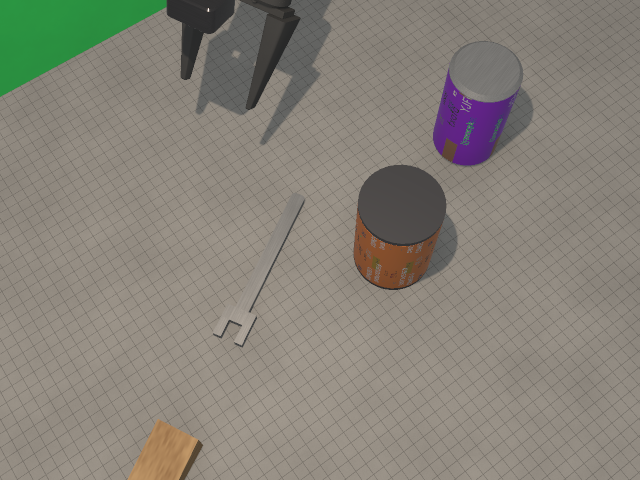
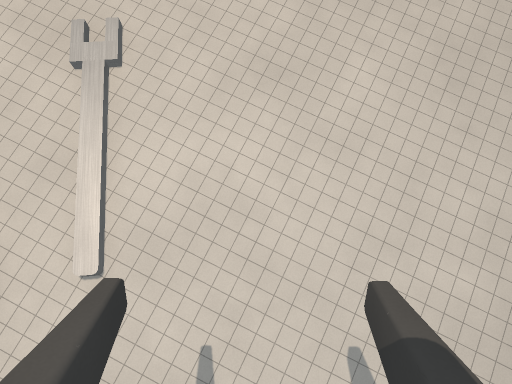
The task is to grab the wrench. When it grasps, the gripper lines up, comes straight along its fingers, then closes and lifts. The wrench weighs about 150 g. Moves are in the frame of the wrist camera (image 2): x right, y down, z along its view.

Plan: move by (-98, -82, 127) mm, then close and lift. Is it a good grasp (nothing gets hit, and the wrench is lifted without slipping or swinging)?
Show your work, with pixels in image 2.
Open fingertips: (36, 98) and (142, 100)
Their height above the table: 7 mm
Way in: clear.
The fingers overlap it by 5 mm from their tips.
Width at the pads: 13 mm
Once gripped, the pads press on it about 5° from head-on.
Weight: about 150 g
Center of mass: (93, 125)
The pads can hold that.
Answer: Yes.
